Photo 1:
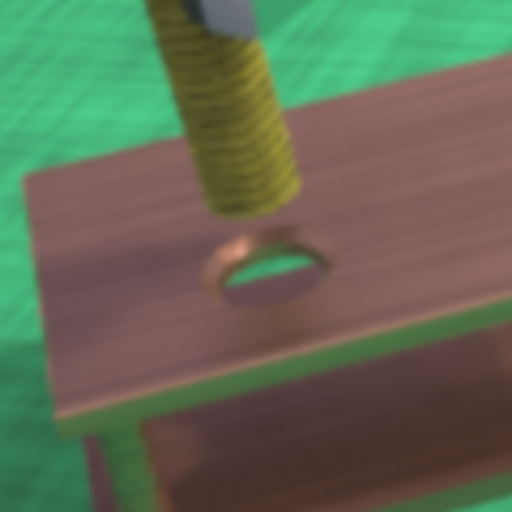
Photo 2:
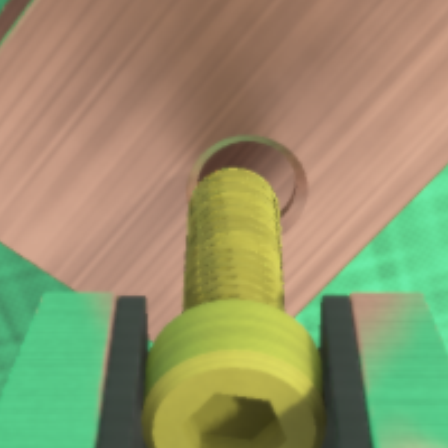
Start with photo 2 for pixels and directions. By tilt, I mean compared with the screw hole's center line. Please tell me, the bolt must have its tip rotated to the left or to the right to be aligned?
To the left.
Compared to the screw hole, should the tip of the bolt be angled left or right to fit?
Left.
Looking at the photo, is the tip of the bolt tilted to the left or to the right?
To the right.
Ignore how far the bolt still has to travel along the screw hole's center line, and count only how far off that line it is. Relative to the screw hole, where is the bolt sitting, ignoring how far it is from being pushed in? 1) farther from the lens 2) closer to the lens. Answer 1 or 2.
2
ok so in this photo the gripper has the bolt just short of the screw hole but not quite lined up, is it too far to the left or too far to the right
too far to the left
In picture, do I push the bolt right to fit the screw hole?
Yes
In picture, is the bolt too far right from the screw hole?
No
